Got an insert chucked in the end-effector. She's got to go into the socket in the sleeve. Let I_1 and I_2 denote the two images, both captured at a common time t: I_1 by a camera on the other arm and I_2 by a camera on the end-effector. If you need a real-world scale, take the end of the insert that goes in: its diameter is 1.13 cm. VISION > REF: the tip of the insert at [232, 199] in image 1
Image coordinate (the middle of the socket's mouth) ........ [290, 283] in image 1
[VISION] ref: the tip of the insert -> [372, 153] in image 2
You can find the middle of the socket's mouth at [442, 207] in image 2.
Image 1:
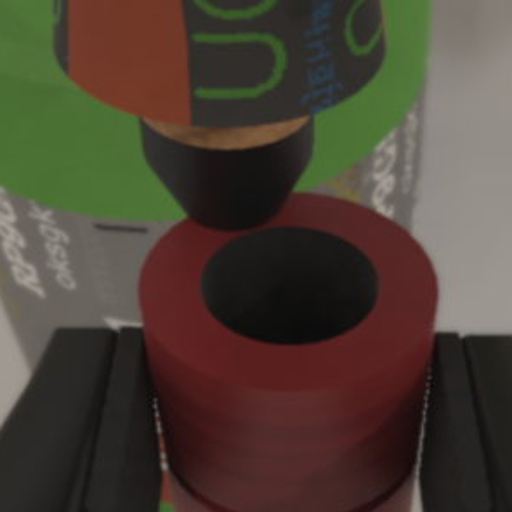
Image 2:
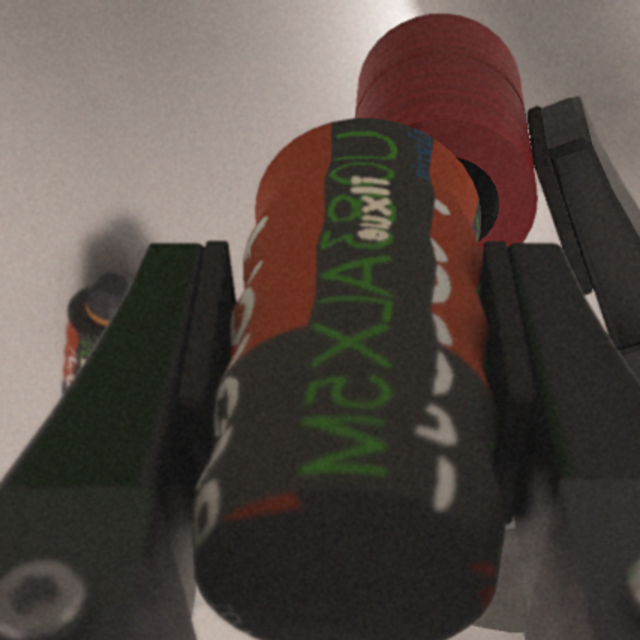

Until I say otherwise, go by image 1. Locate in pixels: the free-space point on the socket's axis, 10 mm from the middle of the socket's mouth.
[287, 148]

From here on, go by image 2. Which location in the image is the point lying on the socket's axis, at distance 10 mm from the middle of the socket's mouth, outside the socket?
[444, 267]

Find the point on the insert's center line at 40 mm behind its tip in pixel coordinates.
[354, 462]

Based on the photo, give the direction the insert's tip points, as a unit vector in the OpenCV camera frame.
[0.00, -0.75, 0.66]

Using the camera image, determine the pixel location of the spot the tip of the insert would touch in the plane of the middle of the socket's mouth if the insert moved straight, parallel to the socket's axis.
[372, 152]

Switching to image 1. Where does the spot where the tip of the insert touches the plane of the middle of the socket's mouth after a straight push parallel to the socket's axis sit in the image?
[232, 202]

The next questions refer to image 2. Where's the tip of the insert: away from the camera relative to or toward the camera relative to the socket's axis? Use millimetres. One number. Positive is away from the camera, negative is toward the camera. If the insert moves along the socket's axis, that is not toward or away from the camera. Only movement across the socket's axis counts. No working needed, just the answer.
-6.1

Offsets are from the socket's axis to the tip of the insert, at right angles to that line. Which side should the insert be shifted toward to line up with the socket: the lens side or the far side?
the far side

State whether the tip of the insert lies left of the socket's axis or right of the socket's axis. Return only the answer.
left

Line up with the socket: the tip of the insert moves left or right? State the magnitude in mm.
right, 7.1 mm

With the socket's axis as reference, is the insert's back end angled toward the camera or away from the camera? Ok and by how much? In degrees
toward, 1°

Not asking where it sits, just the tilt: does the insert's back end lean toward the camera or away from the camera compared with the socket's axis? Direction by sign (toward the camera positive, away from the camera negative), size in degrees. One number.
1
